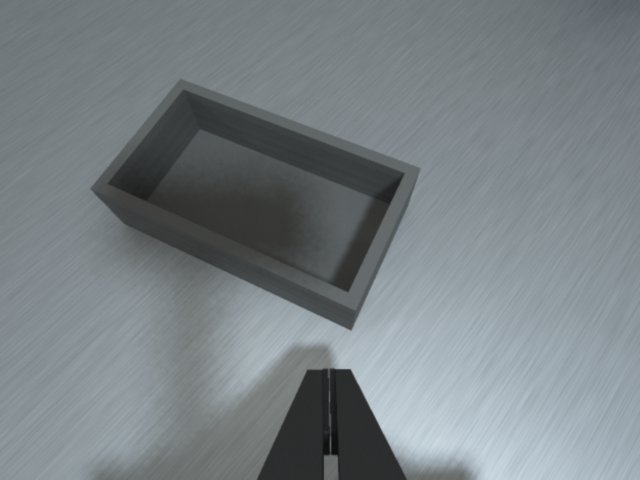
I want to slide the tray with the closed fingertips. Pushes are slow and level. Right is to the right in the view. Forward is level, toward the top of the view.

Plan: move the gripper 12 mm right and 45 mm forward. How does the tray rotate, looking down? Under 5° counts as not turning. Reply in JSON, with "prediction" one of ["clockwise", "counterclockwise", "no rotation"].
{"prediction": "counterclockwise"}
